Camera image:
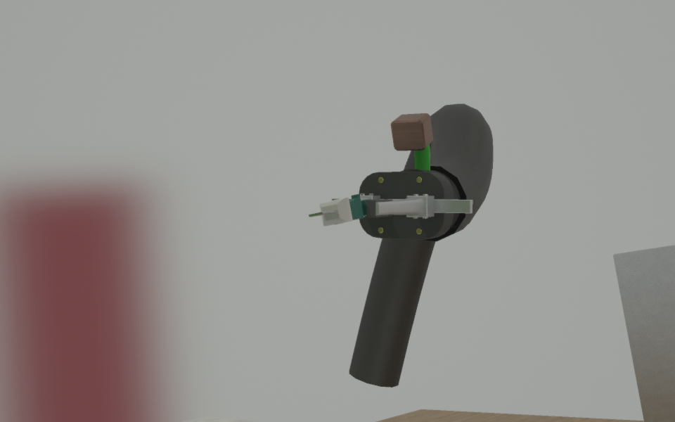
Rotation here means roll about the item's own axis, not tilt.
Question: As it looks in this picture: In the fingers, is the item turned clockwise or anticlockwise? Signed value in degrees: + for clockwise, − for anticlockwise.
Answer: -11.2
